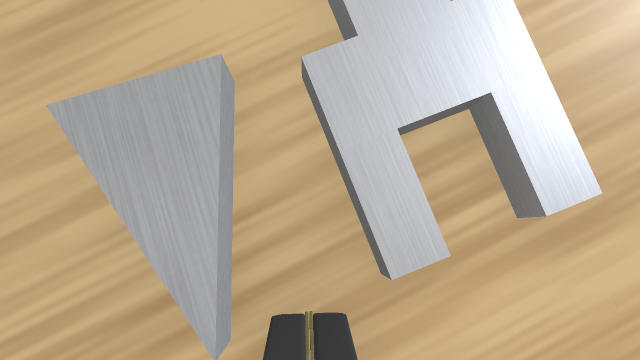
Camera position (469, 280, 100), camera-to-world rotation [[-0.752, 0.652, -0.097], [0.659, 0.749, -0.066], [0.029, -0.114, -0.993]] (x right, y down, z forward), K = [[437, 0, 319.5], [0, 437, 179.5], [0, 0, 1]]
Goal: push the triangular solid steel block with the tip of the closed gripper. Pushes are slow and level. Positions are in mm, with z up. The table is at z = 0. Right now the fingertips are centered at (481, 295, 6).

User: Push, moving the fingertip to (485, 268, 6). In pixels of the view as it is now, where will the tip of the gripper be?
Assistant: (214, 237)

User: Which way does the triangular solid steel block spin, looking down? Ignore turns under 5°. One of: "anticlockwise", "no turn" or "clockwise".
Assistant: clockwise
